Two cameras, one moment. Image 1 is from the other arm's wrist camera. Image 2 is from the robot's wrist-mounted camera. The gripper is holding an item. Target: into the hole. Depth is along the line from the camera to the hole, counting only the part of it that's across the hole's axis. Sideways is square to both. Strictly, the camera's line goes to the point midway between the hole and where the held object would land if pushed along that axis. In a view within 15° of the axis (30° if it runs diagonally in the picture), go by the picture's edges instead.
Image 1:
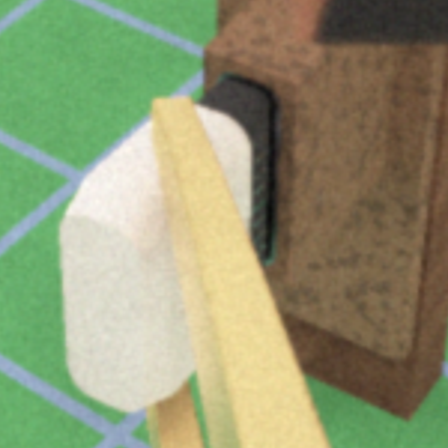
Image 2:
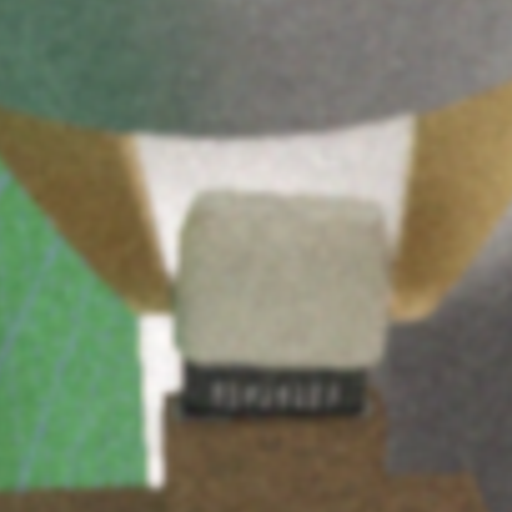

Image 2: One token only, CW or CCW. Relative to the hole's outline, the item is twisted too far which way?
CCW

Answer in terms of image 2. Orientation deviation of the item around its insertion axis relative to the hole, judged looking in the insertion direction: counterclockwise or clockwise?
counterclockwise

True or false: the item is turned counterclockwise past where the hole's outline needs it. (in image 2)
True

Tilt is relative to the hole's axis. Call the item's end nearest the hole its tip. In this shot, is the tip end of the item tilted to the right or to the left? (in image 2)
It's tilted to the left.

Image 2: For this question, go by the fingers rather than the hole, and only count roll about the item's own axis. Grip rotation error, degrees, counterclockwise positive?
+7.8°
